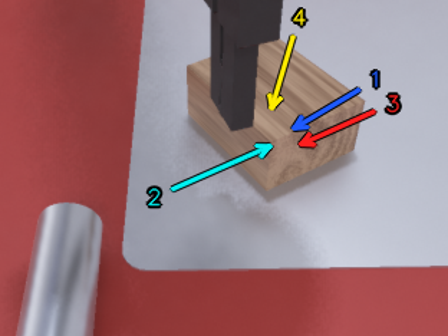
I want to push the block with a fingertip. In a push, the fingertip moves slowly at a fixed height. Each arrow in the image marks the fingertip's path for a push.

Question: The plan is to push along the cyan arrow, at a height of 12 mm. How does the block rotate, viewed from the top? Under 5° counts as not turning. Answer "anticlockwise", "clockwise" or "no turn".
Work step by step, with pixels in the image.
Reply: The push goes from [172, 188] to [269, 146].
In the image, it goes mostly right.
The center of mass is at [269, 107]. Projected to the push's height, it's at [269, 113].
The push's line passes below the center of mass.
Pushing right, below the center of mass, turns it counterclockwise.
Answer: anticlockwise
